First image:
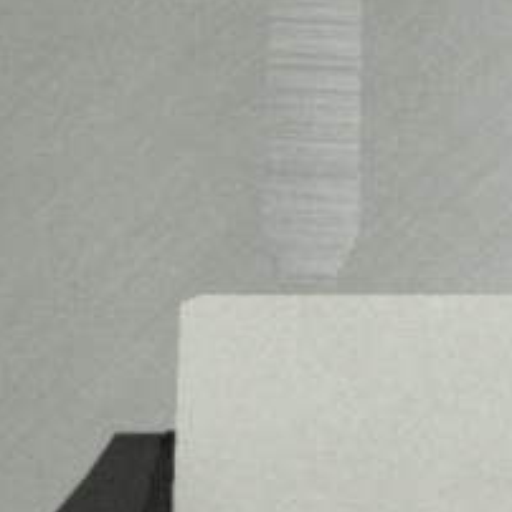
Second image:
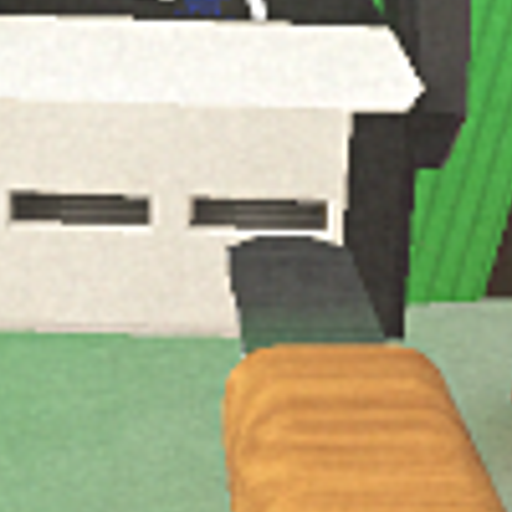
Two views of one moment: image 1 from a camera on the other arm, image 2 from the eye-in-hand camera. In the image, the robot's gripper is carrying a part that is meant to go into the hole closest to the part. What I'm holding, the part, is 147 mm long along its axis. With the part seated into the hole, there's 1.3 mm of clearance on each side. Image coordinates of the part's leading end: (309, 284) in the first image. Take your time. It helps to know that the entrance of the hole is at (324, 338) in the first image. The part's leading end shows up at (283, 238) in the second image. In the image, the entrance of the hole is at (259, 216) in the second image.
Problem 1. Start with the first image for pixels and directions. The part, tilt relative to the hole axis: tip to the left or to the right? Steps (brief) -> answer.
Tip at (309, 284)
30 mm back along its center line: (313, 97)
If it were straight, that would be at (306, 109)
The difference has a component of 6.9 px to the right
At about 6.62 px/mm, that's 6.9 / 6.62 = 1.0 mm
Its rear end leans asin(1.0 / 30) = 2° that way, so its tip points to the left
Answer: Left

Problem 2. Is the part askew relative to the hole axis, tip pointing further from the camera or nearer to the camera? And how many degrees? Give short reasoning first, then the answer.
Tip at (309, 284)
30 mm back along its center line: (313, 97)
If it were straight, that would be at (306, 109)
The difference has a component of 12.0 px nearer to the camera
At about 3.9 px/mm, that's 12.0 / 3.9 = 3.1 mm
Its rear end leans asin(3.1 / 30) = 6° that way, so its tip points further from the camera
Answer: Further, 6 degrees

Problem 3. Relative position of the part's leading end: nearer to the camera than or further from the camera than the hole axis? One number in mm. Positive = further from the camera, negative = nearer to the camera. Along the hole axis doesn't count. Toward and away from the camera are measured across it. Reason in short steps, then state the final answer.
The first image: tip at (309, 284), hole at (324, 338)
The second image: tip at (283, 238), hole at (259, 216)
Let g be the gap along the axis, d the offset away from the first image's camera, and s the offset to the right in the first image
s ≈ -2.1 mm
In the first image it looks 7.8 mm out along the axis: 0.91 g - 0.41 d = 7.8
In the second image it looks 3.2 mm out along the axis: 0.31 g + 0.9 d - 0.31 s = 3.2
Solving: g = 8.5 mm, d = -0.1 mm
Answer: -0.1

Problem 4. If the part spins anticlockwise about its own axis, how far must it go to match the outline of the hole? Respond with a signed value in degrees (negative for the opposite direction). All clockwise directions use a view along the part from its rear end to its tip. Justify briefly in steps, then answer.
Across its tip, its midline runs from (286, 283) to (331, 285)
Matched to the hole, that would run from (286, 283) to (331, 284)
So it's rolled about 2° anticlockwise
Answer: -2
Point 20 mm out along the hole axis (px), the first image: (322, 214)
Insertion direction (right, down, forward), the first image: [0.00, 0.92, -0.40]
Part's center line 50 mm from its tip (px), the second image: (313, 343)
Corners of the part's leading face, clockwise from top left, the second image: (255, 236), (310, 235), (310, 240), (255, 240)
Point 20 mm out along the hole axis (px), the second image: (273, 268)
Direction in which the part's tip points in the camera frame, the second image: [-0.01, -0.23, 0.97]
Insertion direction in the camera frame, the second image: [-0.03, -0.33, 0.94]
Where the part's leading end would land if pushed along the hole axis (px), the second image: (277, 216)
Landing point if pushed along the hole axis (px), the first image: (309, 338)
